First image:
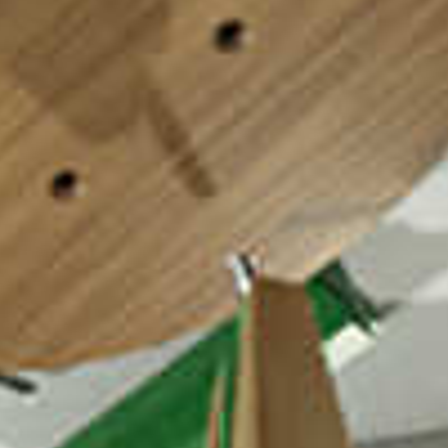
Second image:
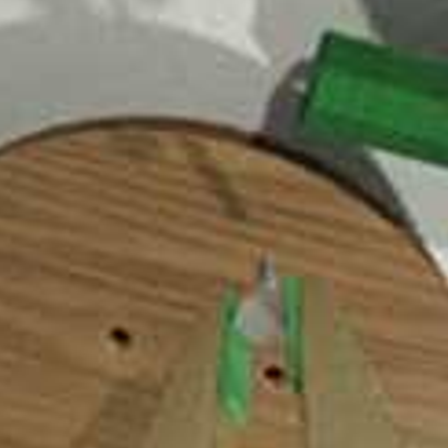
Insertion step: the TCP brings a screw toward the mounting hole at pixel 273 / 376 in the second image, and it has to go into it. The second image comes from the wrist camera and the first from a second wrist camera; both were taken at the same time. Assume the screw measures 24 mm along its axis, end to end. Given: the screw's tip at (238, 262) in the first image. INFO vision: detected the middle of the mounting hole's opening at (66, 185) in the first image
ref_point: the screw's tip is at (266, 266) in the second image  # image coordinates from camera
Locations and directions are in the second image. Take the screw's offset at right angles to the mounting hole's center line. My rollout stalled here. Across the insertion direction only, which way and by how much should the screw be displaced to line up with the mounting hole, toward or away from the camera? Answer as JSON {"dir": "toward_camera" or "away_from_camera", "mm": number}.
{"dir": "away_from_camera", "mm": 28.9}
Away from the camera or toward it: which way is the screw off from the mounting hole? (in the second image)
toward
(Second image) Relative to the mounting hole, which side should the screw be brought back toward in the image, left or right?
Right
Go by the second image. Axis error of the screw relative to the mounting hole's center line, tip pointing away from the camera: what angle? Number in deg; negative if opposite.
0.0
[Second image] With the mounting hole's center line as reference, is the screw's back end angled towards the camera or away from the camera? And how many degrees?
0.0 degrees
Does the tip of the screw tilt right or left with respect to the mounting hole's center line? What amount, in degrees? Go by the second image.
0.0 degrees
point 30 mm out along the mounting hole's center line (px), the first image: (95, 334)
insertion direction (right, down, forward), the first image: [-0.26, -0.57, 0.78]
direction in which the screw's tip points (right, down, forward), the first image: [-0.26, -0.57, 0.78]
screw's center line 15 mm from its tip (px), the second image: (263, 298)
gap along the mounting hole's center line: 6.9 mm
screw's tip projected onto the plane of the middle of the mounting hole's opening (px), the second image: (267, 253)
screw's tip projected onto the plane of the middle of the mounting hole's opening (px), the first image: (228, 233)
